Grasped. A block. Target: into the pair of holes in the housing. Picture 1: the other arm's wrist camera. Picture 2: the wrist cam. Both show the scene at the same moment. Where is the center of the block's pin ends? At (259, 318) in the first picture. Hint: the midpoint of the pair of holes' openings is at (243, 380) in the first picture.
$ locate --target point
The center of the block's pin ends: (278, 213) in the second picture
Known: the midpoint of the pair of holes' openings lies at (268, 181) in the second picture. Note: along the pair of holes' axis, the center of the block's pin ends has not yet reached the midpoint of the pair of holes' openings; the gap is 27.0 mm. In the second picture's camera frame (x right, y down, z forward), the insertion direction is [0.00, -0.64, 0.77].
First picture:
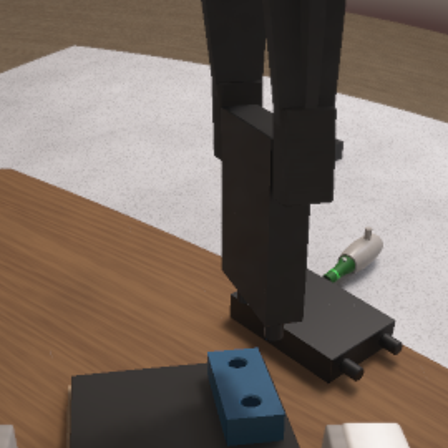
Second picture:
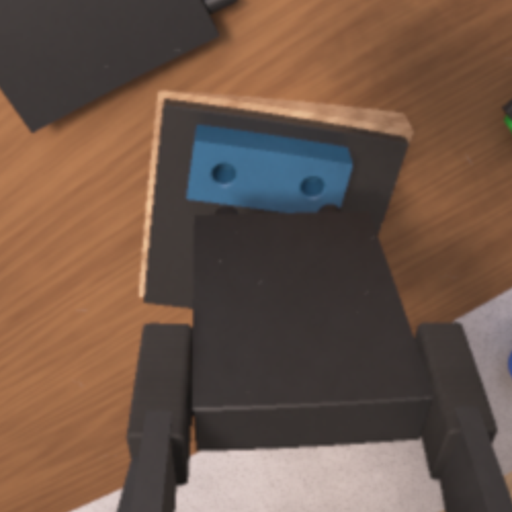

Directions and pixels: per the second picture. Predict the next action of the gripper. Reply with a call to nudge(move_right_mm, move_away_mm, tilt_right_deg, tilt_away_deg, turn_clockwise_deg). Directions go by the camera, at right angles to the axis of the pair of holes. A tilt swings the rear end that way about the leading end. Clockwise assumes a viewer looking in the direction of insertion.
nudge(-2.0, 5.3, -3, 0, 9)

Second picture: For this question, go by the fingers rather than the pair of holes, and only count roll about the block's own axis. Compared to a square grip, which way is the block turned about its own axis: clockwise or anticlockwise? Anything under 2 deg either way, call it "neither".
neither

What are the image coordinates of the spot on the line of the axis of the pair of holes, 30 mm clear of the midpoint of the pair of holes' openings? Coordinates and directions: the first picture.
(243, 311)

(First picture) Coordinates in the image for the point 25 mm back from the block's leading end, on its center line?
(261, 256)

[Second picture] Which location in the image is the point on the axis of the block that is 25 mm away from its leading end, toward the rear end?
(287, 268)

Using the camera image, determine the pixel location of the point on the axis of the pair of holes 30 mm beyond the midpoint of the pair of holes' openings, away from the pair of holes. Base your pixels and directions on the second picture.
(272, 235)

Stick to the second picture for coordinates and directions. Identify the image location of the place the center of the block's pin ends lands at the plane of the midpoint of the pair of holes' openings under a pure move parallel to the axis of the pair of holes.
(273, 166)

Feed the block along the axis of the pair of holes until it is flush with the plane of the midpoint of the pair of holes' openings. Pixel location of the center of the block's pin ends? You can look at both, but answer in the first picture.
(258, 380)
